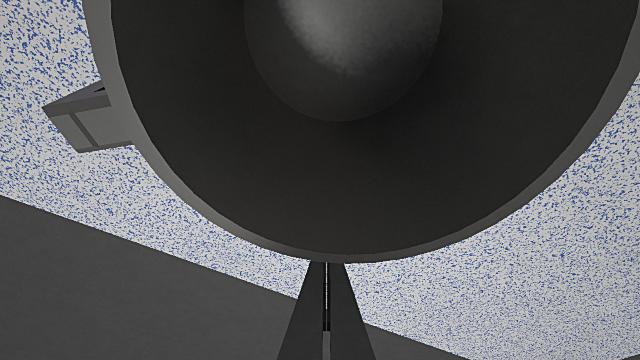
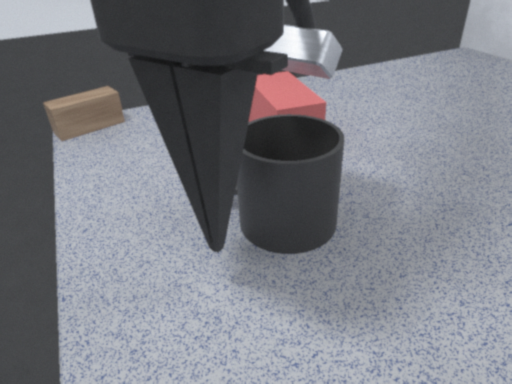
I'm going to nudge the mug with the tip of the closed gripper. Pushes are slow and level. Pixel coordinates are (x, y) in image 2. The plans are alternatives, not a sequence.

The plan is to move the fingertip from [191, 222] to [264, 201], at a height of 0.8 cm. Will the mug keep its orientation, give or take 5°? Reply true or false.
false

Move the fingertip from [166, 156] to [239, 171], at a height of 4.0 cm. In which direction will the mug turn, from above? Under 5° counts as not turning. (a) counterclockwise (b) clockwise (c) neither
c

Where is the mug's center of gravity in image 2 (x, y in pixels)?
[281, 187]

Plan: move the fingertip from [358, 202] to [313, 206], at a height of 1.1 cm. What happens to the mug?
It slides along with almost no turn.

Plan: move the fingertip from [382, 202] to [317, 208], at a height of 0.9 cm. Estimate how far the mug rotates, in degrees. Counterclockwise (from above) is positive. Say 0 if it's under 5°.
0

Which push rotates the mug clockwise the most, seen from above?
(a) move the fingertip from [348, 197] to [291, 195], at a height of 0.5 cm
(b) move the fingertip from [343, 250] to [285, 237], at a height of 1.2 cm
(b)
